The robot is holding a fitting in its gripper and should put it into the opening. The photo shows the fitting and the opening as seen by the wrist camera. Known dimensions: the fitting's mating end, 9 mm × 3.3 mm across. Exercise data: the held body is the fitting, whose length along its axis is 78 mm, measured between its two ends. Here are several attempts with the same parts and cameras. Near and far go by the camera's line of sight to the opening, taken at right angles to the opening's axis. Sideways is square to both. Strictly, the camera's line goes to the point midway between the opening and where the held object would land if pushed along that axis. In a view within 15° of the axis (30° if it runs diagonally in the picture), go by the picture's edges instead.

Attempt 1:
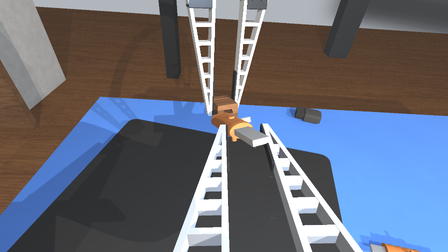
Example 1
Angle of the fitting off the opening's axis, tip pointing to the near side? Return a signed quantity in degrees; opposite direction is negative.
-8.8

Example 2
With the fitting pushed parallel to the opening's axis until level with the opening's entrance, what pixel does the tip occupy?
[215, 115]

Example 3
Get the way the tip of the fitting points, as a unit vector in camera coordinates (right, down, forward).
[-0.36, -0.23, 0.90]

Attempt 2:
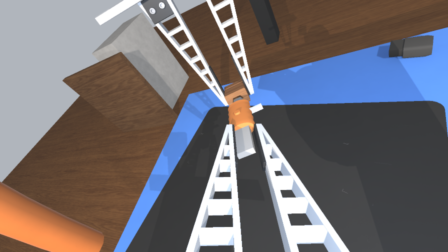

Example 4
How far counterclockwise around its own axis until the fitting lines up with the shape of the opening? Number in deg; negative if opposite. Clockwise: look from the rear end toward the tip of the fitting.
0.0

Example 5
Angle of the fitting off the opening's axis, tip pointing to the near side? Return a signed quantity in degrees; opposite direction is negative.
0.0

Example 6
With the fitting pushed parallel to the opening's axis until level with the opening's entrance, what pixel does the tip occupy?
[237, 98]

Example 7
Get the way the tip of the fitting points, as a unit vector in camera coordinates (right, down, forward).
[-0.01, -0.50, 0.87]
